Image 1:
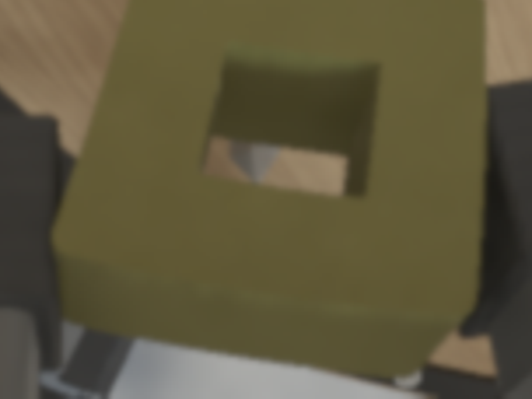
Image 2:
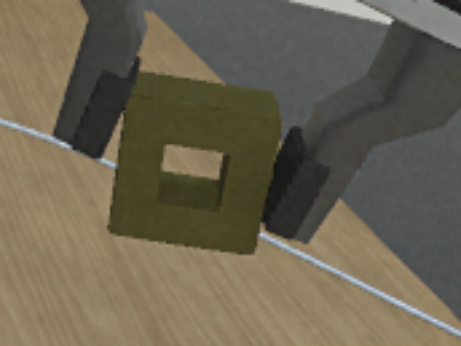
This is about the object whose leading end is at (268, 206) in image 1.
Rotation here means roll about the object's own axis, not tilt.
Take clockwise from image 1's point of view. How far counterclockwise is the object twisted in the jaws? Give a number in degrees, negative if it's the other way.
-15
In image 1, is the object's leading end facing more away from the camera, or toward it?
away
